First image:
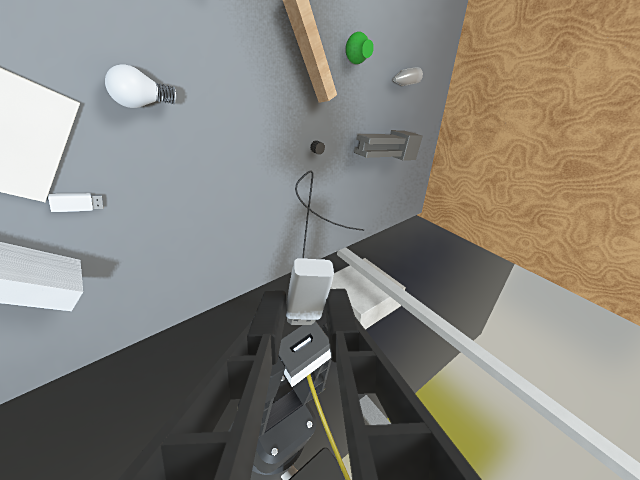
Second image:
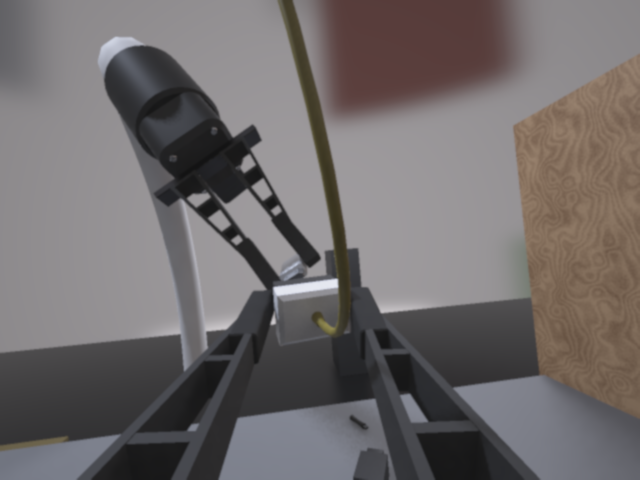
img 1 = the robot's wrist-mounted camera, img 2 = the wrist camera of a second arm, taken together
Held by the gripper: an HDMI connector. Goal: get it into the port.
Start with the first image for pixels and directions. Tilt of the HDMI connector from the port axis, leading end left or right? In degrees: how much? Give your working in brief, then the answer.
Leading end at (300, 321)
30 mm back along its center line: (310, 283)
If it were straight, that would be at (297, 292)
The difference has a component of 13.7 px right
At about 2.36 px/mm, that's 13.7 / 2.36 = 5.8 mm
Its rear end leans asin(5.8 / 30) = 11° that way, so its leading end points left
Answer: Left, 11°
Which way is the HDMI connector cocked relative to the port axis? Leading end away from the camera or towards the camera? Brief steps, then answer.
Leading end at (300, 321)
30 mm back along its center line: (310, 283)
If it were straight, that would be at (297, 292)
The difference has a component of 7.8 px away from the camera
At about 2.09 px/mm, that's 7.8 / 2.09 = 3.7 mm
Its rear end leans asin(3.7 / 30) = 7° that way, so its leading end points towards the camera
Answer: Towards
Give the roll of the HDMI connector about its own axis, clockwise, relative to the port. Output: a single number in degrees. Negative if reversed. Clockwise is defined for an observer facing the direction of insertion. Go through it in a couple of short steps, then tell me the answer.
Across its leading end, its midline runs from (286, 320) to (314, 321)
Matched to the port, that would run from (289, 327) to (312, 315)
So it's rolled about 32° clockwise
Answer: 32
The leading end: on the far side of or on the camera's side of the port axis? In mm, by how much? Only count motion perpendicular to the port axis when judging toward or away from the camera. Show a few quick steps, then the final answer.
The first image: leading end at (300, 321), port at (302, 343)
The second image: leading end at (293, 279), port at (303, 296)
Let g be the gap along the axis, d the offset away from the first image's camera, and s the offset to the right in the first image
s ≈ 0.7 mm
In the first image it looks 10.6 mm out along the axis: 0.33 g + 0.95 d - 0.01 s = 10.6
In the second image it looks 11.0 mm out along the axis: 0.43 g - 0.9 d - 0.04 s = 11.0
Solving: g = 28.4 mm, d = 1.3 mm
Answer: Far side, 1.3 mm
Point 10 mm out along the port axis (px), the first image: (301, 337)
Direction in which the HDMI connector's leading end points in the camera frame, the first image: [-0.18, 0.72, 0.67]
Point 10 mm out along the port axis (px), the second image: (298, 289)
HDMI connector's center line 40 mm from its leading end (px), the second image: (294, 262)
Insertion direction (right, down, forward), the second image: [0.30, 0.18, -0.94]
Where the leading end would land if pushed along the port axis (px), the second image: (305, 297)
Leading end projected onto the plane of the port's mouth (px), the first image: (303, 341)
